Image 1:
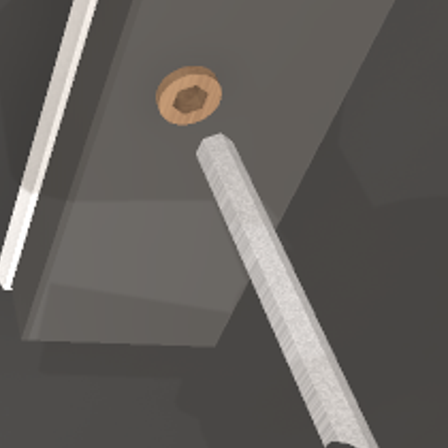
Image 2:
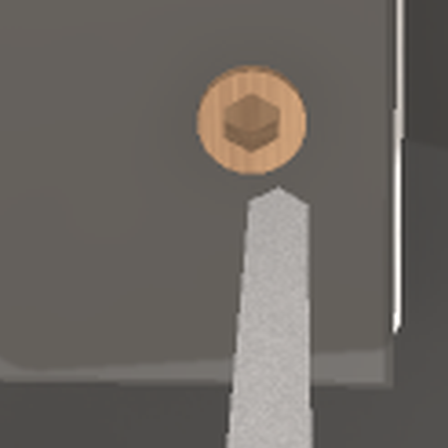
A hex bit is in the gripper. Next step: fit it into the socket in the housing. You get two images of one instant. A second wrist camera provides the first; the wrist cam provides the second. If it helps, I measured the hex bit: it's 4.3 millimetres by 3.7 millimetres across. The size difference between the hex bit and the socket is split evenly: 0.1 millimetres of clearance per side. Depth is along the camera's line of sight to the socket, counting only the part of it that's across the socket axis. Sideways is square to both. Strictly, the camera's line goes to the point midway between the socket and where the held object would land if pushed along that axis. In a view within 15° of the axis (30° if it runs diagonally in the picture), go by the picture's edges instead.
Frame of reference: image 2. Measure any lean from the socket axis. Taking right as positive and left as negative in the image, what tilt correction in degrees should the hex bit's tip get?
-3°

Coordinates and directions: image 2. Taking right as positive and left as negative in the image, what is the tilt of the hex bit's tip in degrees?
3°

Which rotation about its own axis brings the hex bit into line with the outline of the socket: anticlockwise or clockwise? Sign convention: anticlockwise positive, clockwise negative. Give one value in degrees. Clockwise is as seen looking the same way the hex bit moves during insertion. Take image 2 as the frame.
3

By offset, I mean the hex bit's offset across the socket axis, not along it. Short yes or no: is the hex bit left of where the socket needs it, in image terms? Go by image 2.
No

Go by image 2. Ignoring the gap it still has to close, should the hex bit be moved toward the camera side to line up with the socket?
Yes

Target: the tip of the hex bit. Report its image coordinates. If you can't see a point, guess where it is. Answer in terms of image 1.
[213, 146]

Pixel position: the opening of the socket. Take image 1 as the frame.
[190, 99]

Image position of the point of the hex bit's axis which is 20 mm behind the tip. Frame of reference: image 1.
[269, 269]

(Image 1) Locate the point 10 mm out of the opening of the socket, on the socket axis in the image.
[210, 151]

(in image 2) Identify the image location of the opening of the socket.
[251, 123]

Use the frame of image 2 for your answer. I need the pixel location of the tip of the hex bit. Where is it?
[277, 217]

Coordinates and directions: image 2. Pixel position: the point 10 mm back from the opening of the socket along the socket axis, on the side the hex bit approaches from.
[254, 162]

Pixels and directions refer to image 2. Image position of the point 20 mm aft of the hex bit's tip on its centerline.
[273, 333]

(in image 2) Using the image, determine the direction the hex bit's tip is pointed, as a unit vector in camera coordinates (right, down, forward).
[0.22, -0.25, 0.94]

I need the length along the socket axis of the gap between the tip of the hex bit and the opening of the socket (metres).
0.0127

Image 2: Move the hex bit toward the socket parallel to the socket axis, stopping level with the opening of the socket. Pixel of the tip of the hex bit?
[271, 161]

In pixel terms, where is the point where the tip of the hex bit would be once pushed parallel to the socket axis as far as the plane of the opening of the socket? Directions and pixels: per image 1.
[187, 79]

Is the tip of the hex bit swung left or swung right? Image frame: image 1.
It's swung left.

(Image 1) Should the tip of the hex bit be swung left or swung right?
It should be swung right.
